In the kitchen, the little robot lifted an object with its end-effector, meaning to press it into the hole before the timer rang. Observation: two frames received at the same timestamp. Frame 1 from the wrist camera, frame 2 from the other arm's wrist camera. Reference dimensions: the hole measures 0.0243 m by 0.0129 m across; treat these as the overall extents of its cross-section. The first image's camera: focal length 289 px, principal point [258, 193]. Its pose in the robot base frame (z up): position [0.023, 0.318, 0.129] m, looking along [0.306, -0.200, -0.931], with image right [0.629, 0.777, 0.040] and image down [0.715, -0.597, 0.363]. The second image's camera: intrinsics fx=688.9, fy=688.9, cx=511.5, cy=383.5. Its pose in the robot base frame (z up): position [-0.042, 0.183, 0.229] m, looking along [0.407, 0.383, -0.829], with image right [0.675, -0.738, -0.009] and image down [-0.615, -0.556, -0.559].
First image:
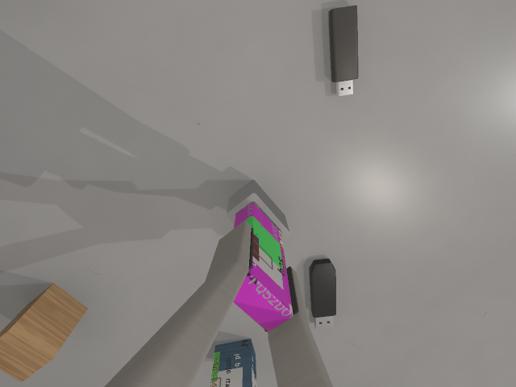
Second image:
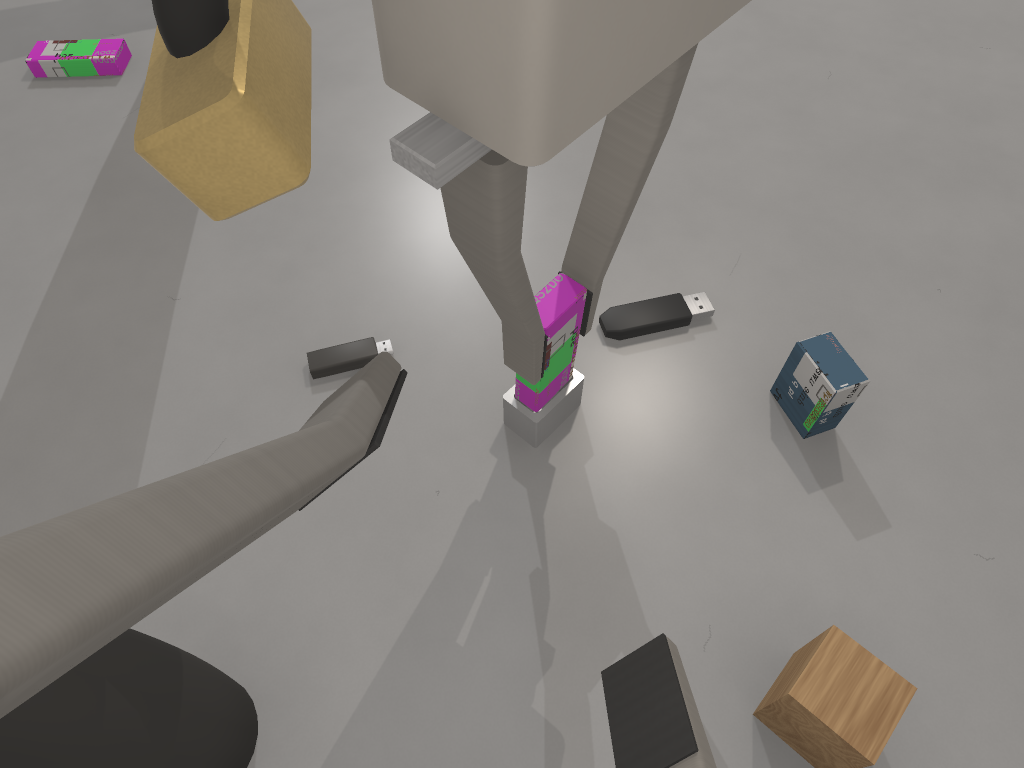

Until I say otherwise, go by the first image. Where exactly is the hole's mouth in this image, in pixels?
[258, 224]
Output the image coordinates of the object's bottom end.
[258, 224]
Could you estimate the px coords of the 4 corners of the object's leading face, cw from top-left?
[235, 215], [252, 202], [281, 232], [264, 245]
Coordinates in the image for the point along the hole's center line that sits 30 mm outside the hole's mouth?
[261, 257]
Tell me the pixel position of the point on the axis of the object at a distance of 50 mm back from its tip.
[258, 293]
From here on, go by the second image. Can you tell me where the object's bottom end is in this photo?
[543, 386]
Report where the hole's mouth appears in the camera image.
[543, 386]
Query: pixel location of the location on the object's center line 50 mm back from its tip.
[552, 309]
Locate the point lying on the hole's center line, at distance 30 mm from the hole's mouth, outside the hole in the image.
[546, 341]
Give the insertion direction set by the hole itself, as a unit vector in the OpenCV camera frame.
[0.01, 0.56, 0.83]
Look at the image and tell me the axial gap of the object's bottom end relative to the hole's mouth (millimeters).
0 mm
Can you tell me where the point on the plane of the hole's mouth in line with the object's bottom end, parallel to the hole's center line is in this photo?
[543, 386]
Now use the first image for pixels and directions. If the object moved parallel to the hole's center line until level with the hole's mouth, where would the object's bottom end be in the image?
[258, 224]
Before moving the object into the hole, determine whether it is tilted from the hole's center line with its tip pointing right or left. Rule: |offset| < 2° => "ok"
Right
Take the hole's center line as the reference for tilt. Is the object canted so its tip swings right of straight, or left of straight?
Right
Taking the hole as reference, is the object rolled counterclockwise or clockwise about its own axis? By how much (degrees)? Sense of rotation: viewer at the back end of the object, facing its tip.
Counterclockwise, 2°
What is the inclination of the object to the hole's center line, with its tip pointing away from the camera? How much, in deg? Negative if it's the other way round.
-1
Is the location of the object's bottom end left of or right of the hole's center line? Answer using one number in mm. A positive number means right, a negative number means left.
0
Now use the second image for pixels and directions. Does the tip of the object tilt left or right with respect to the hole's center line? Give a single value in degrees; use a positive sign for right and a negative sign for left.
-2
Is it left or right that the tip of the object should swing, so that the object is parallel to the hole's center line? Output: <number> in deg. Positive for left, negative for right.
-2
